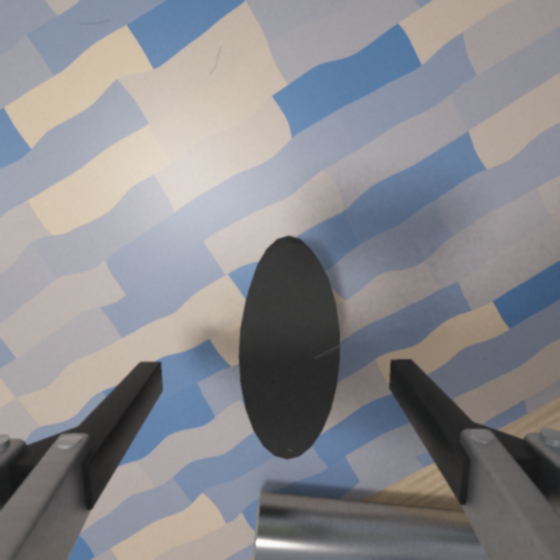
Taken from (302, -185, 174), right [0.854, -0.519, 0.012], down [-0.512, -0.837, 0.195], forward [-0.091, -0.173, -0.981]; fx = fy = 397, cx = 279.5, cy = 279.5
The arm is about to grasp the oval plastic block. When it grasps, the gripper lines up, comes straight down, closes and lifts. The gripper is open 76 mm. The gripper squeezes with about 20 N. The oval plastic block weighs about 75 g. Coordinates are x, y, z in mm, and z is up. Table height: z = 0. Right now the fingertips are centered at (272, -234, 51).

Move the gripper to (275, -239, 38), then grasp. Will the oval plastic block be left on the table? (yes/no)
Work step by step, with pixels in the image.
Open fingertips: (183, 367) and (390, 365)
Their height above the table: 38 mm
Way in: clear.
Between the pads: nothing. They close 7 mm short of it.
Answer: yes

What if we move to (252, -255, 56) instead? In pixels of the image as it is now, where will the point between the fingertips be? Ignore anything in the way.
(257, 460)

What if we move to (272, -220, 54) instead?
(252, 344)

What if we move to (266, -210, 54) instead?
(218, 329)
